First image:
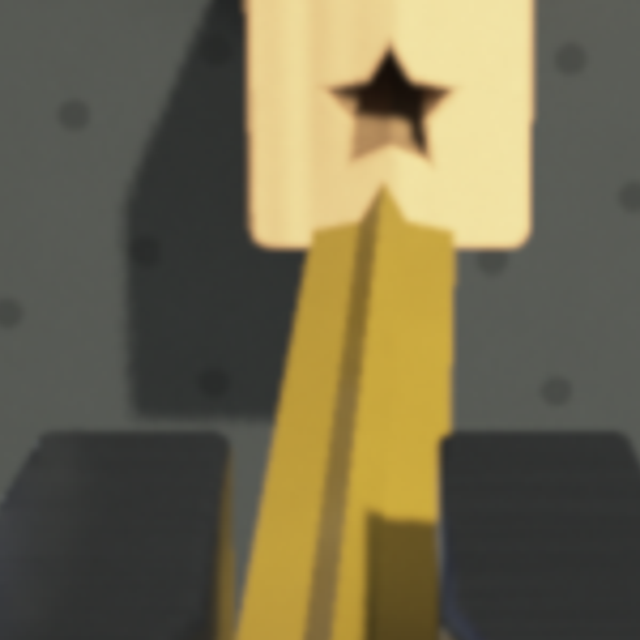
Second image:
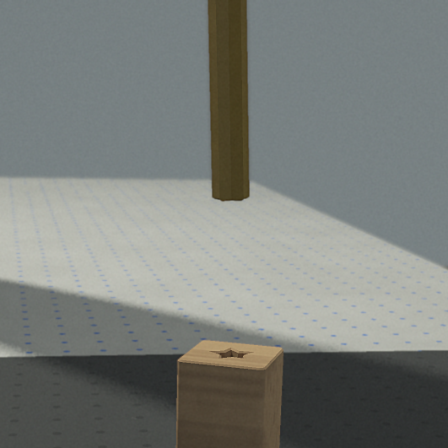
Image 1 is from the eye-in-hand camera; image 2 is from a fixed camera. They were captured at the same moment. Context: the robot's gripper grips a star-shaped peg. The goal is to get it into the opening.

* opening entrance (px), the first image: (389, 111)
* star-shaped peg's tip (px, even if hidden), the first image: (383, 250)
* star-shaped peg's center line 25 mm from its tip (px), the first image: (371, 370)
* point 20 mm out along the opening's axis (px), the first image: (386, 189)
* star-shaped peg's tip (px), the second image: (231, 199)
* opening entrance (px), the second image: (231, 353)
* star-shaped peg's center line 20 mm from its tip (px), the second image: (229, 114)
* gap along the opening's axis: 38 mm
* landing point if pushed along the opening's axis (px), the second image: (226, 352)
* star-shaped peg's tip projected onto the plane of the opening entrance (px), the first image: (388, 93)
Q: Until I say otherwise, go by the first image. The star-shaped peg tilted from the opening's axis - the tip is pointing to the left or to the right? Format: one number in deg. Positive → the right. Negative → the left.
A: 1
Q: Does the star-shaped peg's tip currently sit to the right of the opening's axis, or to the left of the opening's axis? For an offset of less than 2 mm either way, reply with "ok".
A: ok
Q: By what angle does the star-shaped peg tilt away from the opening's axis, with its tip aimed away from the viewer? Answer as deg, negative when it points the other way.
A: 2
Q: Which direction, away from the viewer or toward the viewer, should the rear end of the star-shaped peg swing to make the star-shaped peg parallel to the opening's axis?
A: away
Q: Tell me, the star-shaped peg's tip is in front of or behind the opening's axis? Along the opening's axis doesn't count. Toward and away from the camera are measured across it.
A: in front
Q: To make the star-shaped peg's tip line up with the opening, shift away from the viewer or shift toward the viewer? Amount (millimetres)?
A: 1 mm away
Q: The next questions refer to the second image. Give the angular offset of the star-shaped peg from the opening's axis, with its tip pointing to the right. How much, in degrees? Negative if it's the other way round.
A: 3
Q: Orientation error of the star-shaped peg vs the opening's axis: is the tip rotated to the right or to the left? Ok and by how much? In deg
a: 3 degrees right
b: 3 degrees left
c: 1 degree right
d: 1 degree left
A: a
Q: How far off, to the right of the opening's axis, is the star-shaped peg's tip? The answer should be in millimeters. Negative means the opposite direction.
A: -1
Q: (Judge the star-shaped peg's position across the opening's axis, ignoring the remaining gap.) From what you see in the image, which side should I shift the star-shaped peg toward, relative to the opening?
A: The right
